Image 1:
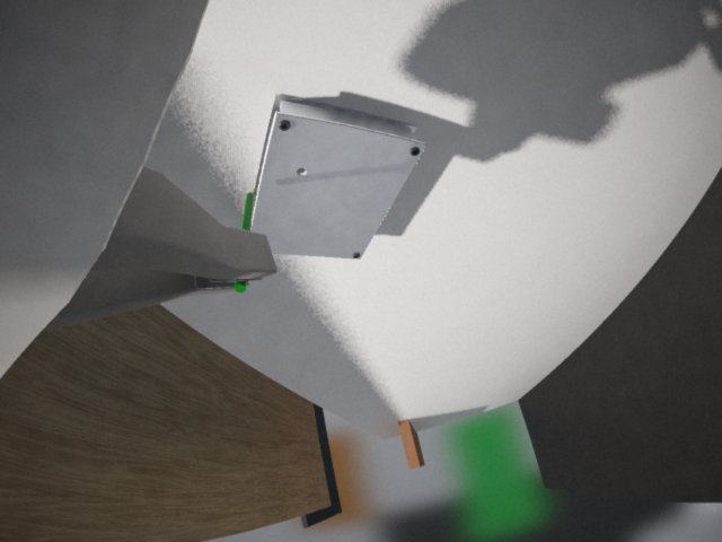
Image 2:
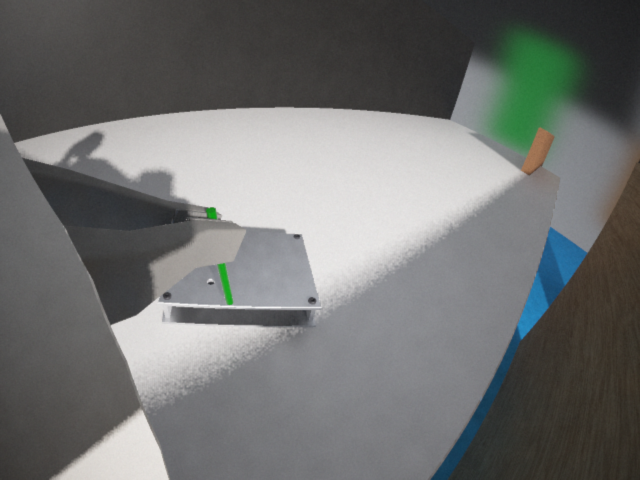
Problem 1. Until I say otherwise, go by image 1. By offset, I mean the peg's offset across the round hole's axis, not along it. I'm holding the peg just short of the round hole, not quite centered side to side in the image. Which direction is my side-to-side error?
Leftward.
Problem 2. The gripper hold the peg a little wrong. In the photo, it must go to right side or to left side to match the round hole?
Right side
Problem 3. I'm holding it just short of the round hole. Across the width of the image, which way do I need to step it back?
To the right.
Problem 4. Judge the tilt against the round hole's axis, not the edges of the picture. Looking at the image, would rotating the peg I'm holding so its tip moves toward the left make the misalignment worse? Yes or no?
No
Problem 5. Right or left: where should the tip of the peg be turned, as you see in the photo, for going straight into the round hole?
left
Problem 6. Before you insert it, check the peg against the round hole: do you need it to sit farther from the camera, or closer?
Closer
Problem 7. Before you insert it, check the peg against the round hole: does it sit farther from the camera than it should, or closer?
Farther
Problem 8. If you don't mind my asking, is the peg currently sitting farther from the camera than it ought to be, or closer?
farther
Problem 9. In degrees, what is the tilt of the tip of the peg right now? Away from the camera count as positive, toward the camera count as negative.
+9.7°
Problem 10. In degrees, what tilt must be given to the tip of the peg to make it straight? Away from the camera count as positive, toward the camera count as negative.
-9.7°
